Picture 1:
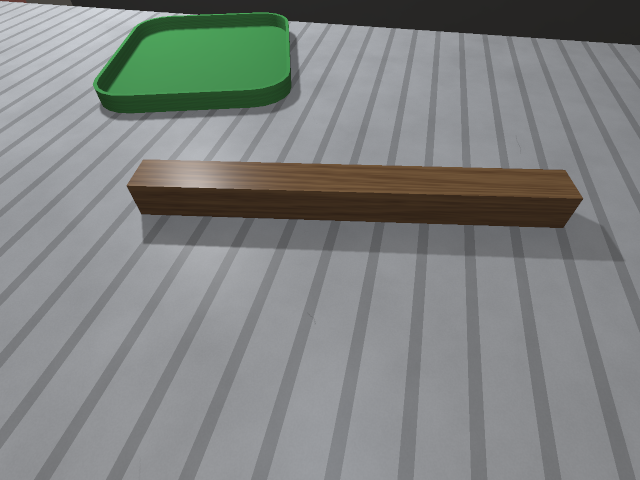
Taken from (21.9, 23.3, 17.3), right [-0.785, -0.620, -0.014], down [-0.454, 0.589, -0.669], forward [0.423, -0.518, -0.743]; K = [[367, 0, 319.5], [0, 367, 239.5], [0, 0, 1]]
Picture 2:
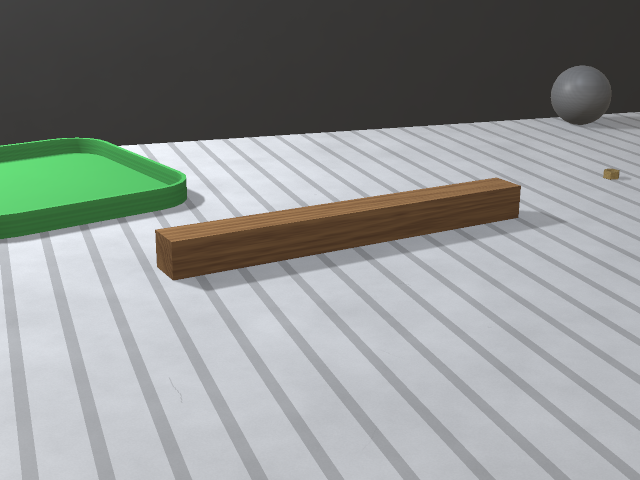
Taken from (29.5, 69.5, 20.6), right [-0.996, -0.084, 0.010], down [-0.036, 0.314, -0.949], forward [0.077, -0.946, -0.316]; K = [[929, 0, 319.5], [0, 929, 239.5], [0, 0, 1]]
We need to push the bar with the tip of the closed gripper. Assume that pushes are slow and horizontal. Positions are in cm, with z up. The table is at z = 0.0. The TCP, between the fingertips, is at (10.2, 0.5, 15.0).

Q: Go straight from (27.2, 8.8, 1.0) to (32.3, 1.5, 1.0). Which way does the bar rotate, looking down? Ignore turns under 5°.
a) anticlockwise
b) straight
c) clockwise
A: a
